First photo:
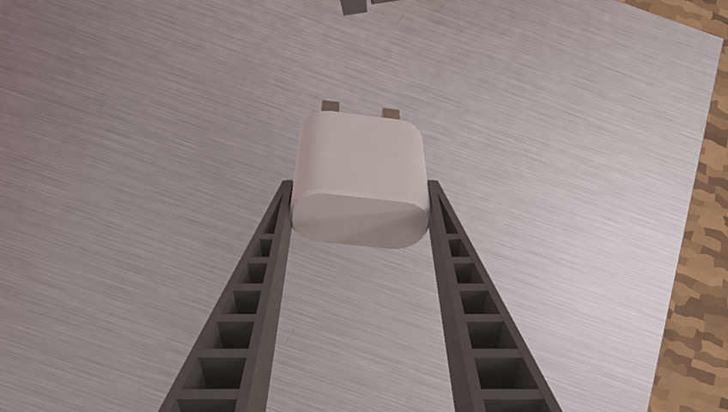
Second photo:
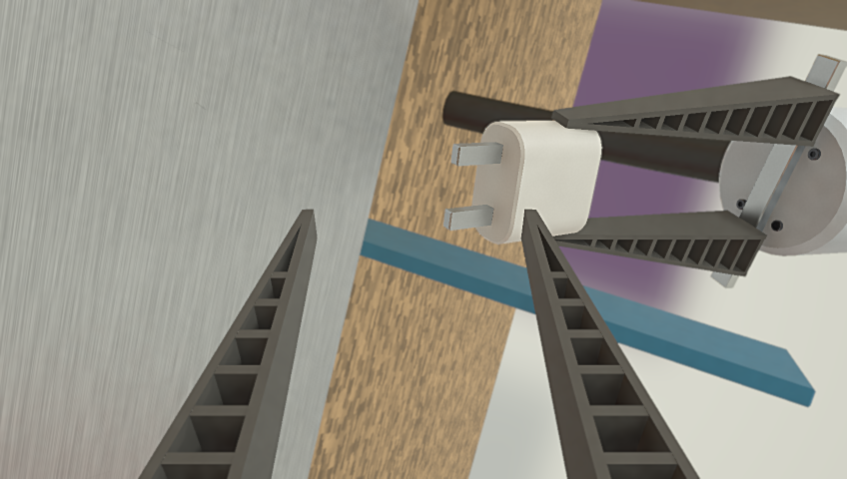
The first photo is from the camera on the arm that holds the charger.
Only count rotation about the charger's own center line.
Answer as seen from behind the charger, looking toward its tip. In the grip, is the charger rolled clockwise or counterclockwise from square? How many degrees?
9 deg clockwise
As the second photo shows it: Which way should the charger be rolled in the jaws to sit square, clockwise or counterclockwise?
clockwise
